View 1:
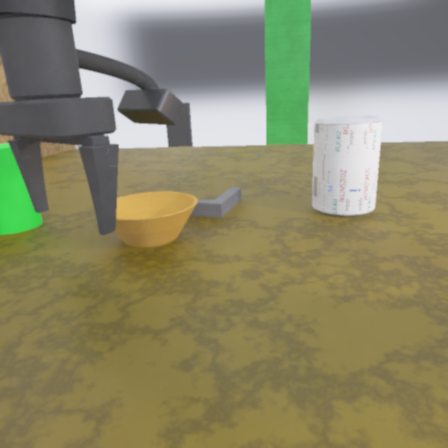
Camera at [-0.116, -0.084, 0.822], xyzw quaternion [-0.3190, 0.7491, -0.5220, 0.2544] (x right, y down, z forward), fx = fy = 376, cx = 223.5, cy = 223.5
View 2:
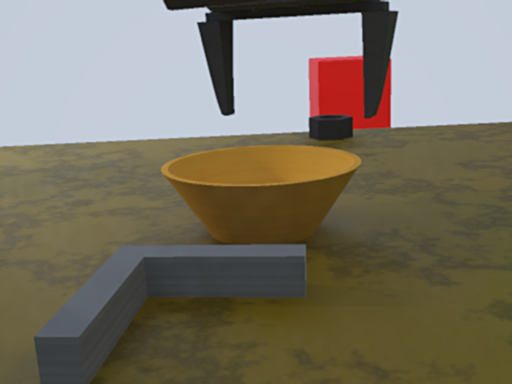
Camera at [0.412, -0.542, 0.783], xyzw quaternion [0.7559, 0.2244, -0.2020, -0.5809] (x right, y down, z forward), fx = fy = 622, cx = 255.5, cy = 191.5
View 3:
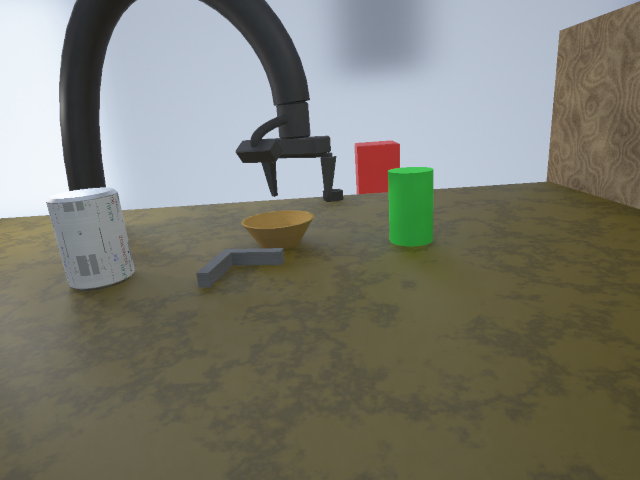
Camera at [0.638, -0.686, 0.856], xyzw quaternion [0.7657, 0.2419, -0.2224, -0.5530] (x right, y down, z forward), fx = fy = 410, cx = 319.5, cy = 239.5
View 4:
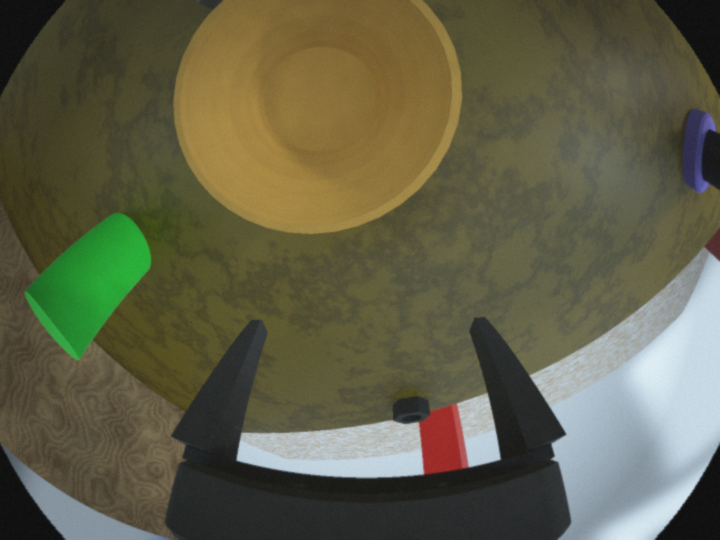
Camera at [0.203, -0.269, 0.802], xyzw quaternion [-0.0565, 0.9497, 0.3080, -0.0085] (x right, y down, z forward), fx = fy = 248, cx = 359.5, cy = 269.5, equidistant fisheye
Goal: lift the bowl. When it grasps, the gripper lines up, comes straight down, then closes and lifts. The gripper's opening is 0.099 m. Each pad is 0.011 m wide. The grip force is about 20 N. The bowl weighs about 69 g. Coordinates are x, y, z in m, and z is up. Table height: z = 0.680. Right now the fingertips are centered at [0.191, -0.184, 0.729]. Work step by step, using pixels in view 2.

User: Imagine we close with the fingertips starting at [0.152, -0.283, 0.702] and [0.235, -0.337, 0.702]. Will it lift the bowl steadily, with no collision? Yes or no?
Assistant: Open fingertips: [154, 180] and [203, 223]
Their height above the table: 0.022 m
Way in: clear.
The fingers overlap it by 0.015 m from their tips.
They only catch its edge, so the first finger pushes it aside.
Answer: No
